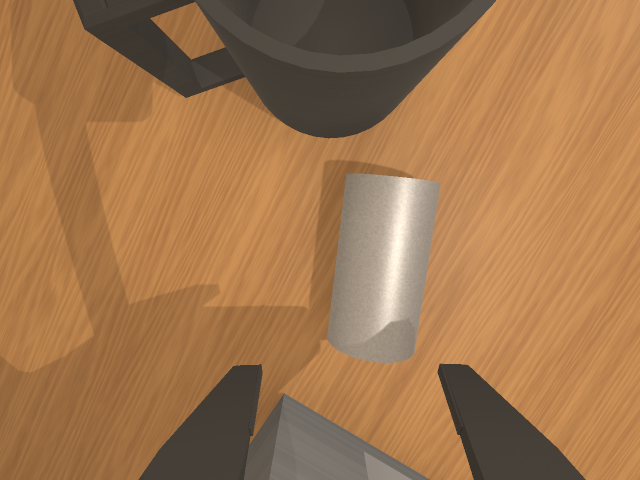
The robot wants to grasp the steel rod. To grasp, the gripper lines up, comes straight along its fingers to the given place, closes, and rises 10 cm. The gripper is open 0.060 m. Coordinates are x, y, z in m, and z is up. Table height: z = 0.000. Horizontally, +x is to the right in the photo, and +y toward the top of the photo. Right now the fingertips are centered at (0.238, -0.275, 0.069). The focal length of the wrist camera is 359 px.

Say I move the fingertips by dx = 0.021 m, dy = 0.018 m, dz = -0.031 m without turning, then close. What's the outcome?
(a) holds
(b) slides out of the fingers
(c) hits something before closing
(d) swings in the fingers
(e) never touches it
b

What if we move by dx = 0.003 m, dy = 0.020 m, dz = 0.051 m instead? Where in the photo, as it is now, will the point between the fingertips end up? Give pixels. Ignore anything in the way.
(389, 401)

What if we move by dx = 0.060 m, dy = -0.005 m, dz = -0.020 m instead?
(495, 354)

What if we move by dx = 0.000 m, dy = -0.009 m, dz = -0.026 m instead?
(344, 357)

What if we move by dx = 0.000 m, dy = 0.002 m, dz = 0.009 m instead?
(352, 375)

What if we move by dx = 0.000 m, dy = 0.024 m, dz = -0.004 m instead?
(350, 295)

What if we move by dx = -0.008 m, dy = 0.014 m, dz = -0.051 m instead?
(324, 287)

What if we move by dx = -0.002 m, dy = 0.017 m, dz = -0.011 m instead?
(342, 307)

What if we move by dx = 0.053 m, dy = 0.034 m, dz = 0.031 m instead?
(583, 298)
